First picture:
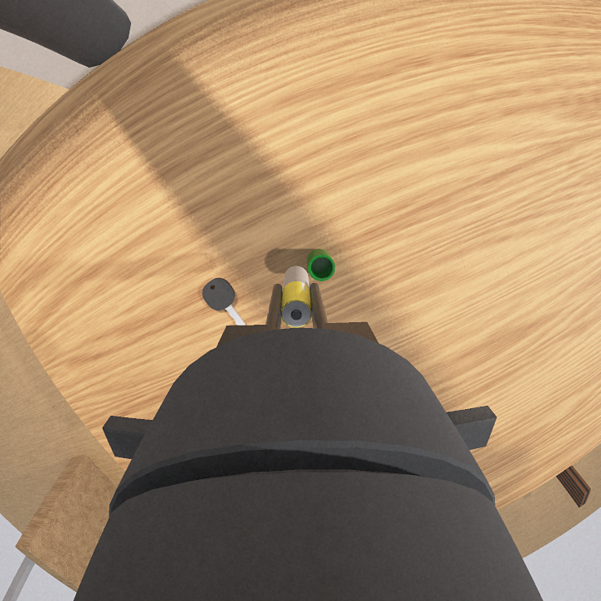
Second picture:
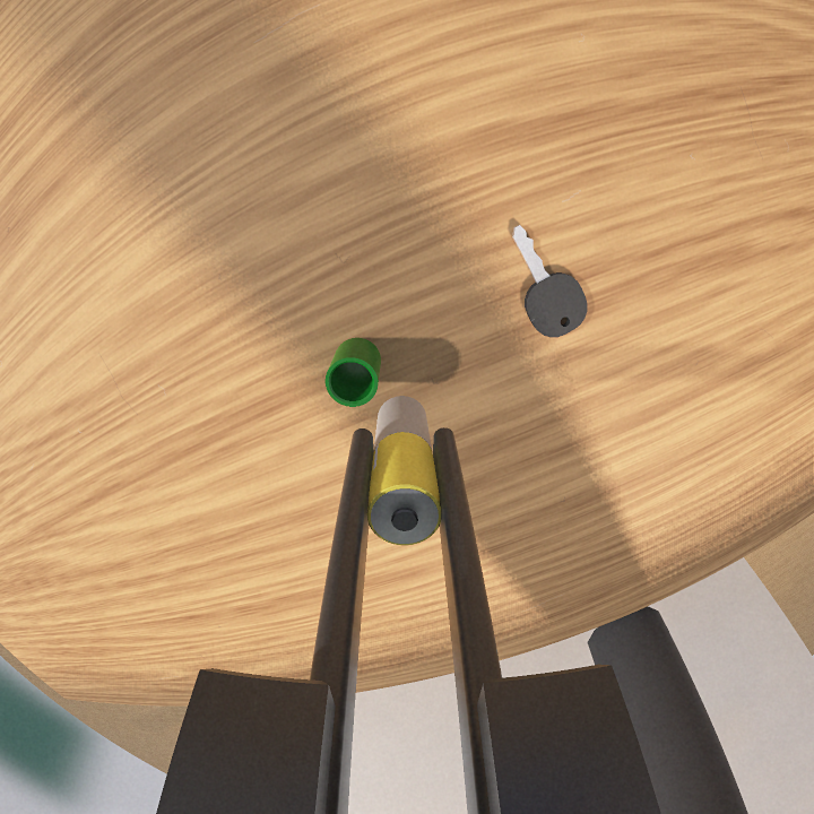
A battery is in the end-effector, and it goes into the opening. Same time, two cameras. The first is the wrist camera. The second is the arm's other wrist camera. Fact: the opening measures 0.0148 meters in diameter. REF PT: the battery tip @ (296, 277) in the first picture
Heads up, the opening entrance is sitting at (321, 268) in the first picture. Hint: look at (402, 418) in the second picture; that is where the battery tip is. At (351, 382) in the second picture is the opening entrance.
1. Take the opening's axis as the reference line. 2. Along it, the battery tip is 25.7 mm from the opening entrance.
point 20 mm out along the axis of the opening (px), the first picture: (324, 275)
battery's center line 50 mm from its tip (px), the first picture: (296, 314)
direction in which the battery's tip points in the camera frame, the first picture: [-0.01, -0.40, 0.91]
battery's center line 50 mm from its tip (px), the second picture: (404, 517)
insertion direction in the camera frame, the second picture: [-0.01, -0.43, 0.90]
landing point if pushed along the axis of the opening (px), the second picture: (401, 384)
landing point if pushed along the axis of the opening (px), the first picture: (295, 267)
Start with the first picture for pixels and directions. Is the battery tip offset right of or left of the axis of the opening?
left
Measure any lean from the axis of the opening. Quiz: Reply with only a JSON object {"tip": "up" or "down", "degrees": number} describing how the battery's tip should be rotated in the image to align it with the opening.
{"tip": "down", "degrees": 5}
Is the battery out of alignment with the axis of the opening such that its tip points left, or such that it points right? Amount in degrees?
0 degrees
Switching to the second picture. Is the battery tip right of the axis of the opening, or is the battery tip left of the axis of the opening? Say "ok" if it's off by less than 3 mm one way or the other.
right
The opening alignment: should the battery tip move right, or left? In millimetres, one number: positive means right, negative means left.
-17.4
